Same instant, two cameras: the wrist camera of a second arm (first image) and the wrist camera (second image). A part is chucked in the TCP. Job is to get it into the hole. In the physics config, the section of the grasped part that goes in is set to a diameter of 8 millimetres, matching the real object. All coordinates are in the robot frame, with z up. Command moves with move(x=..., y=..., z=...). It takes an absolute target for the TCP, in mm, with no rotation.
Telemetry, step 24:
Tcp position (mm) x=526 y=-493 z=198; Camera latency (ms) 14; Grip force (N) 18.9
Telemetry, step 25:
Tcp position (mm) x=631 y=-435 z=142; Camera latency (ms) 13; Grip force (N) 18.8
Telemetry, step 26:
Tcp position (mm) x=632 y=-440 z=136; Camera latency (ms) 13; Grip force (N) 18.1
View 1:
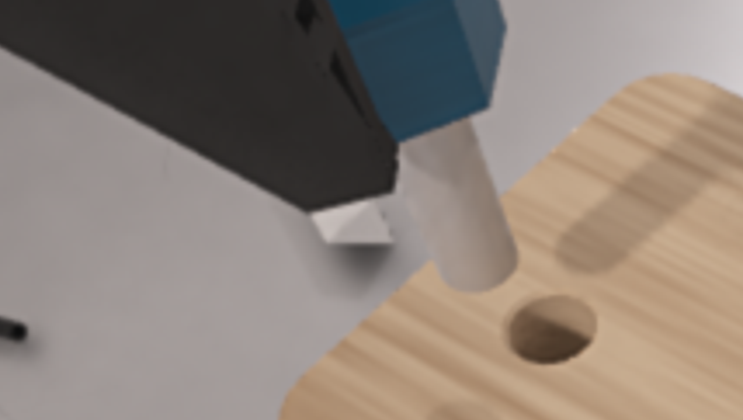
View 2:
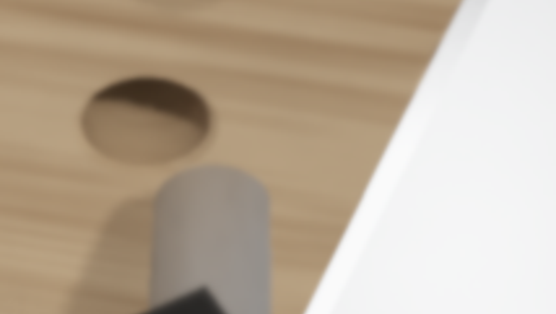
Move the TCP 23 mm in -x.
move(x=609, y=-440, z=136)
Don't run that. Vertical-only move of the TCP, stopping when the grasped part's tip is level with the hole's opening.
move(x=632, y=-440, z=126)
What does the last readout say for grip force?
18.1 N
